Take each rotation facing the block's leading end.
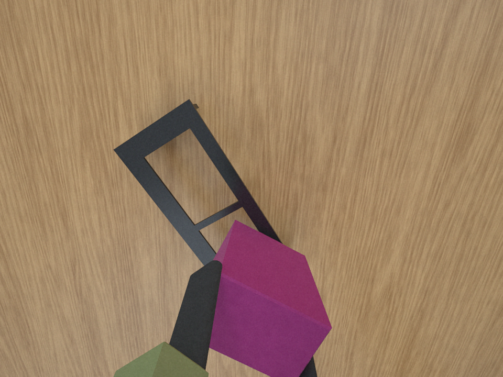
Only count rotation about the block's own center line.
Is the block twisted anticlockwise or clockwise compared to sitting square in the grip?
Clockwise
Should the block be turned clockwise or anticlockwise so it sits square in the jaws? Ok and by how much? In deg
Anticlockwise, 22°
